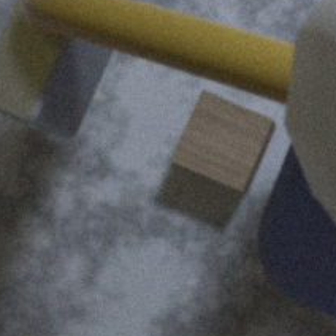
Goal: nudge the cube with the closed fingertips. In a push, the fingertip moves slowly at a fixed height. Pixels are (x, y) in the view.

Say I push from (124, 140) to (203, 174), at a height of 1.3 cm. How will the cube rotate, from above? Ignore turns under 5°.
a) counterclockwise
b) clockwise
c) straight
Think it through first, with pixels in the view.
In the view, it goes mostly right.
The center of mass is at (225, 143).
The push's line passes below the center of mass.
Pushing right, below the center of mass, turns it counterclockwise.
Answer: a
